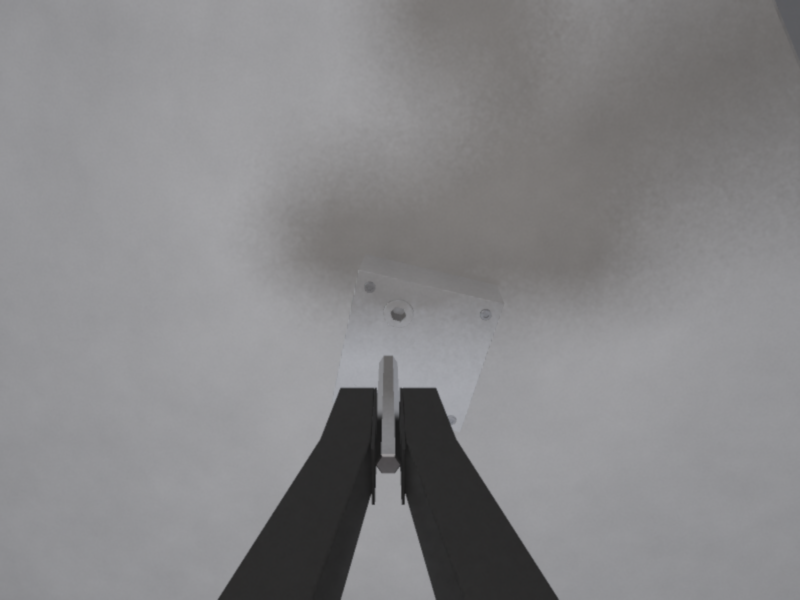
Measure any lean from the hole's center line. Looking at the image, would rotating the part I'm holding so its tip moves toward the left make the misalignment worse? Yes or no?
Yes
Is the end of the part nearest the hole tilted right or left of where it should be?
left
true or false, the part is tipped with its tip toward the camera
false
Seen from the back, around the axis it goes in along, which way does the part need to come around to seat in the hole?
Clockwise
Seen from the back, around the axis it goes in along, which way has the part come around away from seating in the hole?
Counterclockwise
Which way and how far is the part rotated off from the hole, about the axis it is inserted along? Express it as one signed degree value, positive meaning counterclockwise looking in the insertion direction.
+12°
